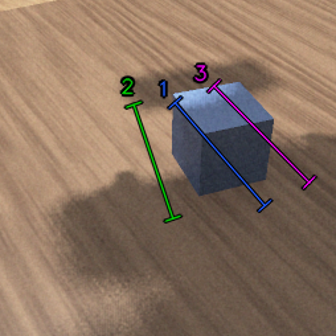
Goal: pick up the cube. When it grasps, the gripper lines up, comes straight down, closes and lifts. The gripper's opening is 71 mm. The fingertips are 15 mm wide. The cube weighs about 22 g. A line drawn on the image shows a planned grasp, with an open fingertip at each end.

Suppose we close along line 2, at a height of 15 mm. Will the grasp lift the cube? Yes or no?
No
